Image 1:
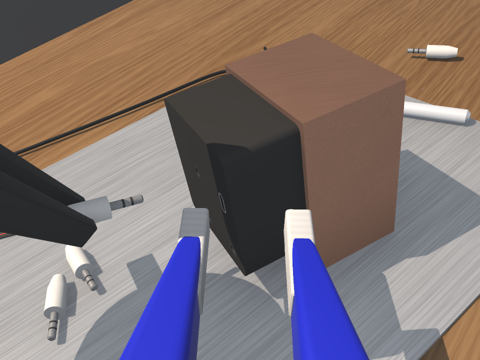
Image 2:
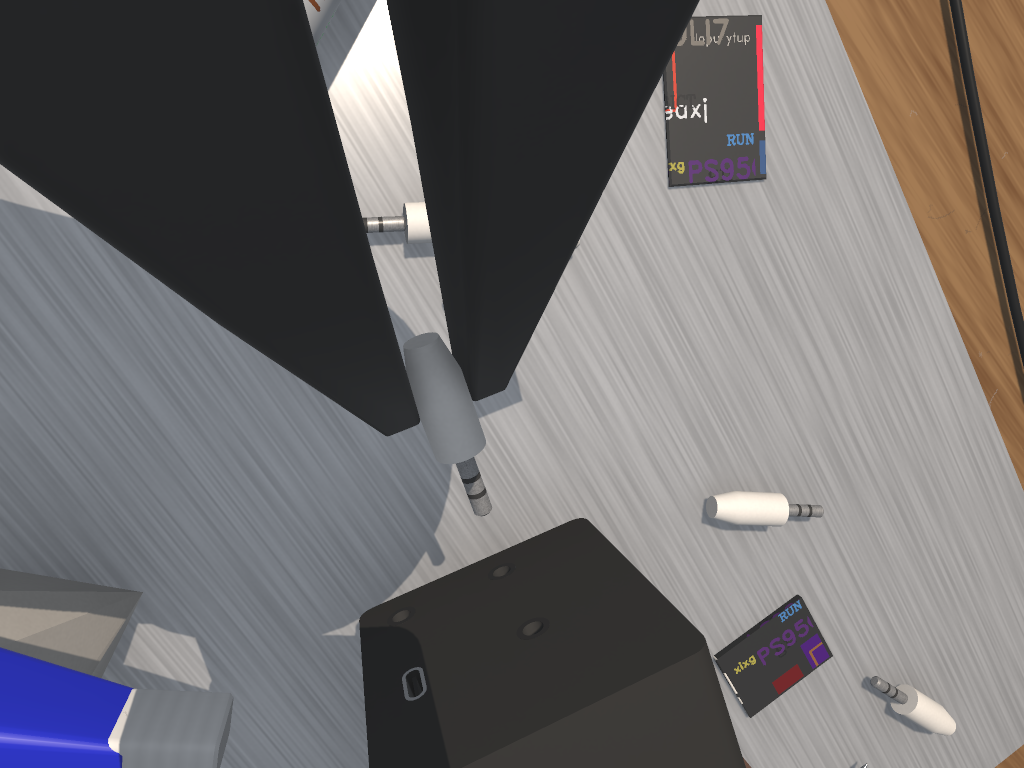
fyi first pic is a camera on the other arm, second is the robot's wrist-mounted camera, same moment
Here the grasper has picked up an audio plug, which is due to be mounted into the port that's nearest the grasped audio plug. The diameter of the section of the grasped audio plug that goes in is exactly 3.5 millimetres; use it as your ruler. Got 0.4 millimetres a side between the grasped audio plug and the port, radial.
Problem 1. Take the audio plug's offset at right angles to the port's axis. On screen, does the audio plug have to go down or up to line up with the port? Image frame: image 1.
Up
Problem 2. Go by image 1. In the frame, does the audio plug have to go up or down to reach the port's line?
It has to go up in the frame.
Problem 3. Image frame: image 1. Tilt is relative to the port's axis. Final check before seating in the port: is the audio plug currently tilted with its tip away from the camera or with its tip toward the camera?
It is tilted with its tip 7.3° away from the camera.
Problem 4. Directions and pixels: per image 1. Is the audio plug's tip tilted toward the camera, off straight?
No.
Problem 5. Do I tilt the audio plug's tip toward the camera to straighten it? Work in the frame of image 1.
Yes.
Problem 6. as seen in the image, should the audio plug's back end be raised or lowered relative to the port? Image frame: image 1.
it should be lowered.
